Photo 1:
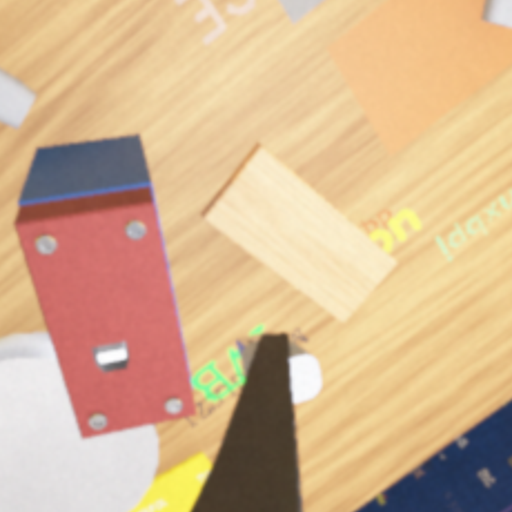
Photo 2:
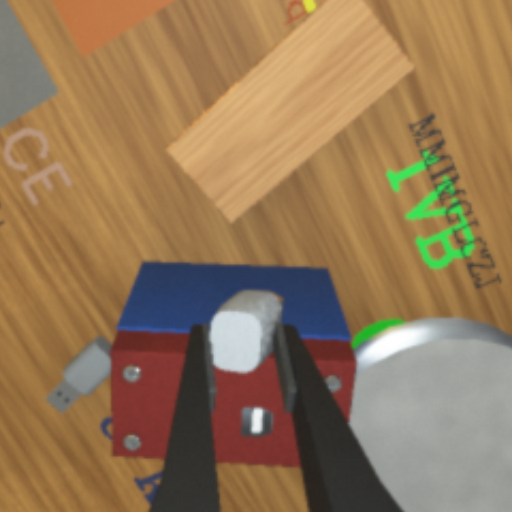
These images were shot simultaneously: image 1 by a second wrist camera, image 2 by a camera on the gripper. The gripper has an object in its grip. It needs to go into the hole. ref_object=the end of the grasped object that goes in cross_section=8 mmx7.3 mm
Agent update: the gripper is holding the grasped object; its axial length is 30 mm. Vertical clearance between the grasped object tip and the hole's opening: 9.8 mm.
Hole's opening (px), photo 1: [112, 357]
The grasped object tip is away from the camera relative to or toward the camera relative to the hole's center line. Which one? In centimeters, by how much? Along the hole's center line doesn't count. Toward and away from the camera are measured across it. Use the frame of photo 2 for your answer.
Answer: Toward, 3.4 cm
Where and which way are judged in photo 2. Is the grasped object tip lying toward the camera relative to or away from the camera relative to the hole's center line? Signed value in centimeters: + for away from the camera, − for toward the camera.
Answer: -3.4
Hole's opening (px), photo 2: [257, 422]
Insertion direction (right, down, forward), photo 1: [-0.26, -0.48, 0.84]
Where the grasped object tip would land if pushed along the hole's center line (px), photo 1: [246, 330]
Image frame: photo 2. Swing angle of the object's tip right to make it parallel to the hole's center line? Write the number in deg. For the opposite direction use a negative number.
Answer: -13
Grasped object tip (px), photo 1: [253, 348]
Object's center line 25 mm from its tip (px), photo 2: [240, 335]
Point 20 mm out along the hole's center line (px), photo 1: [113, 400]
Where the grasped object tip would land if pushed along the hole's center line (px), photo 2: [265, 294]
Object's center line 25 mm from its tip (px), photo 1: [286, 374]
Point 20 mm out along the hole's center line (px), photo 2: [259, 465]
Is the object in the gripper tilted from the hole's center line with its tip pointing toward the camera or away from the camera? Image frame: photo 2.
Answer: Away
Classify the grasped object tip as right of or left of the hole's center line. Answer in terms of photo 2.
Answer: Right
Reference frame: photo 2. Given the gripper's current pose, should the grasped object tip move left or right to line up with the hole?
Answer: Left
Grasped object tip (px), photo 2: [266, 309]
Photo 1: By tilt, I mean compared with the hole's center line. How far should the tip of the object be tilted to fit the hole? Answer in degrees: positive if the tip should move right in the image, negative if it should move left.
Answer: +8°
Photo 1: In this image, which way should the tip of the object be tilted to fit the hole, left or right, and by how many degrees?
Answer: Right, 8 degrees
